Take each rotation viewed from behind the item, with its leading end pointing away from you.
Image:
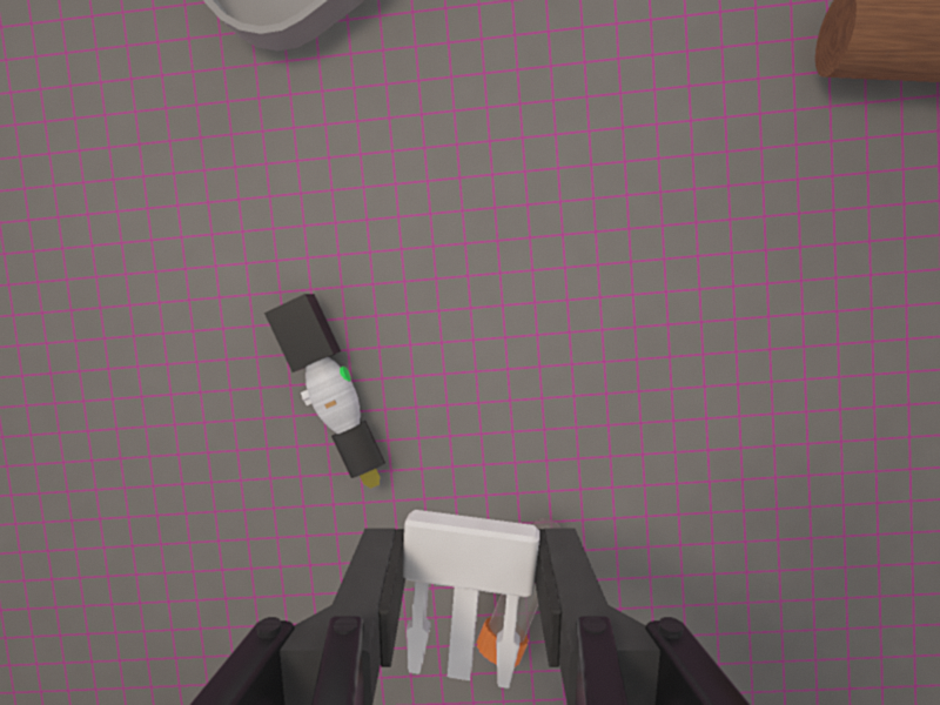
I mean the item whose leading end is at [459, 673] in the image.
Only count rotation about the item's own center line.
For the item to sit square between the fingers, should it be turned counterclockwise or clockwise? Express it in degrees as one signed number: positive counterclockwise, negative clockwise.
7

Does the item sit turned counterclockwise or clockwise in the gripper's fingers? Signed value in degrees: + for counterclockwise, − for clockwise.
-7
